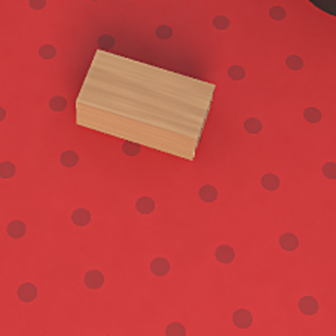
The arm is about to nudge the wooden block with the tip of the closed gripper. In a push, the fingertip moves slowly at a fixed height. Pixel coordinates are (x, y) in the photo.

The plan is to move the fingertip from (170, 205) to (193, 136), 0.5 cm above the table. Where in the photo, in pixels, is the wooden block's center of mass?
(144, 104)

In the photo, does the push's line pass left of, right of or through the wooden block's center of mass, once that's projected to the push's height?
Right of it

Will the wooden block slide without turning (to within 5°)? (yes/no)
no
